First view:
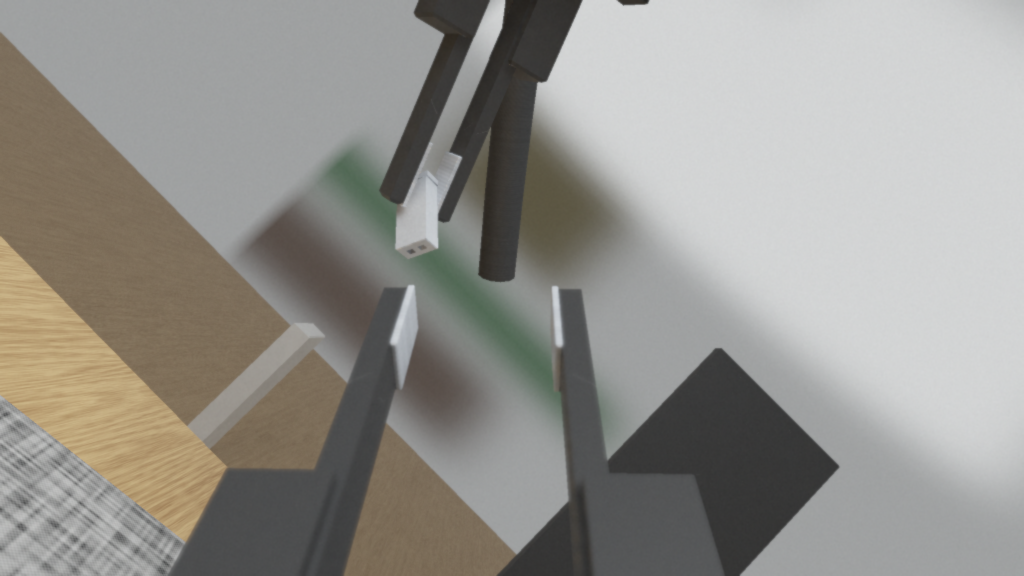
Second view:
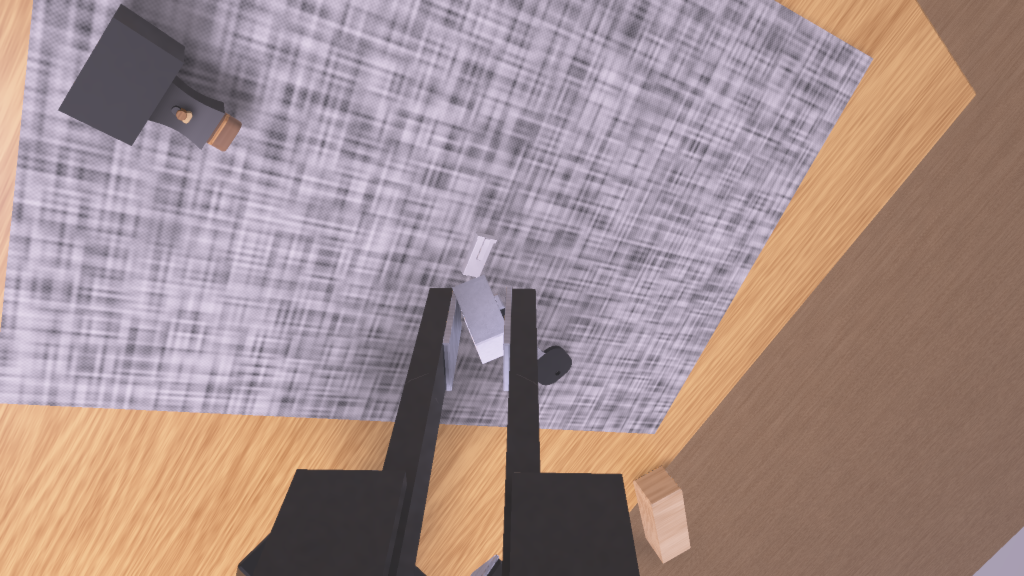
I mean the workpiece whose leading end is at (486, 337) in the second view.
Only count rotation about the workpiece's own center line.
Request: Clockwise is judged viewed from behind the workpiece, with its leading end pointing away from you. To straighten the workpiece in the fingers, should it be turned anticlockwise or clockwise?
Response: Clockwise
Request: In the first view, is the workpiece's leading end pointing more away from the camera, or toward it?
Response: Toward
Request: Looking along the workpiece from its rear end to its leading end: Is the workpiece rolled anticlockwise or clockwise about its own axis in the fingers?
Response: Anticlockwise
